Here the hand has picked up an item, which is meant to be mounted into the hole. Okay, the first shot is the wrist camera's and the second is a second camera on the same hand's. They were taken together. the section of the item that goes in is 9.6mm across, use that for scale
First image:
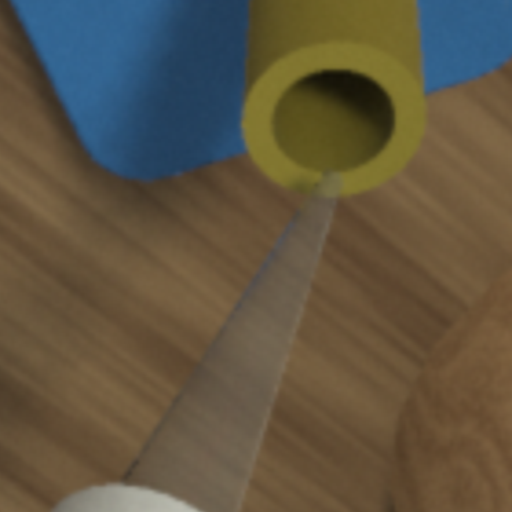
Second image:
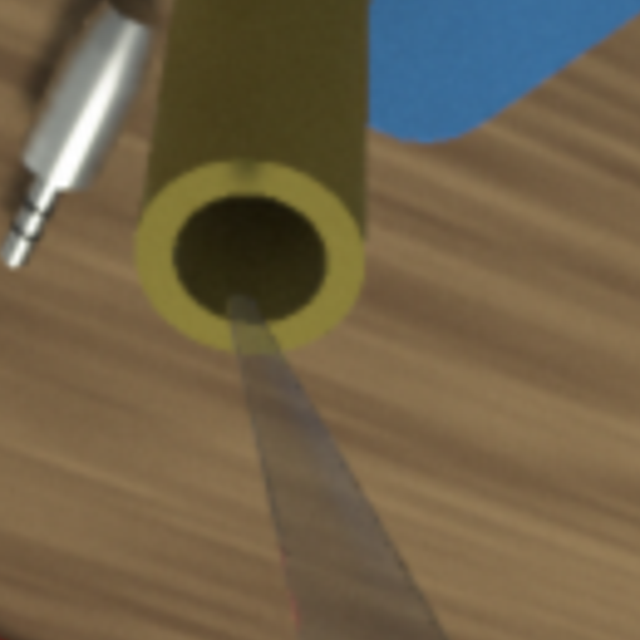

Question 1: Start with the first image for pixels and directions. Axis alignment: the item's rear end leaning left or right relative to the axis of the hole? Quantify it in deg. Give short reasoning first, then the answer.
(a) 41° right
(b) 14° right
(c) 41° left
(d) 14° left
Tip at (331, 180)
30 mm back along its center line: (234, 384)
If it were straight, that would be at (333, 399)
The difference has a component of 99.0 px left
At about 13.38 px/mm, that's 99.0 / 13.38 = 7.4 mm
Its rear end leans asin(7.4 / 30) = 14° that way, so its tip points right
=> d
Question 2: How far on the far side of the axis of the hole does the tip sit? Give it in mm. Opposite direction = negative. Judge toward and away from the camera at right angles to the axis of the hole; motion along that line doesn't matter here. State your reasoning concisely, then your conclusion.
The first image: tip at (331, 180), hole at (333, 122)
The second image: tip at (239, 306), hole at (250, 260)
Let g be the gap along the axis, d the offset away from the first image's camera, and s the offset to the right in the first image
s ≈ -0.2 mm
In the first image it looks 5.0 mm out along the axis: 0.52 g + 0.85 d = 5.0
In the second image it looks 3.2 mm out along the axis: 0.54 g - 0.74 d + 0.4 s = 3.2
Solving: g = 7.7 mm, d = 1.2 mm
=> 1.2
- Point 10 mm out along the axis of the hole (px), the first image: (333, 183)
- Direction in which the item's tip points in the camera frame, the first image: [0.42, -0.62, 0.66]
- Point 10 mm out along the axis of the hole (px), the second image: (243, 339)
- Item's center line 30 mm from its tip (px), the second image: (336, 552)
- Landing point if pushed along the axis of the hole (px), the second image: (245, 246)
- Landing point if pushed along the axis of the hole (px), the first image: (331, 133)
